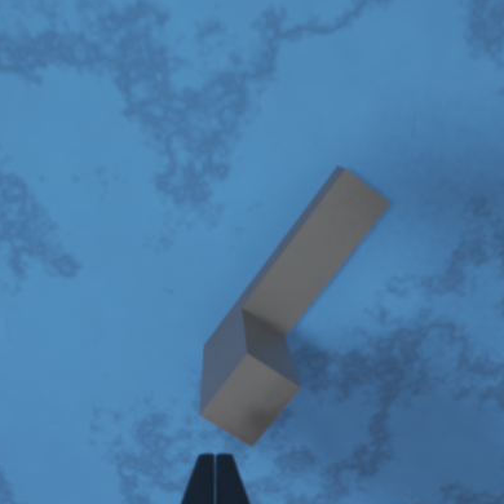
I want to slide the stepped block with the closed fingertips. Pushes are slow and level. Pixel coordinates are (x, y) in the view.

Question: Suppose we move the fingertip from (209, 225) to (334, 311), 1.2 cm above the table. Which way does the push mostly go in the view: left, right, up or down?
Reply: right

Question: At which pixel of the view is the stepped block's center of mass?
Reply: (270, 321)

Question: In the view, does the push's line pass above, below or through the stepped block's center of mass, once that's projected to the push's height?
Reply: Above it

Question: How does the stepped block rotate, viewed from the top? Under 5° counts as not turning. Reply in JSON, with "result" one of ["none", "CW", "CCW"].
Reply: {"result": "CW"}
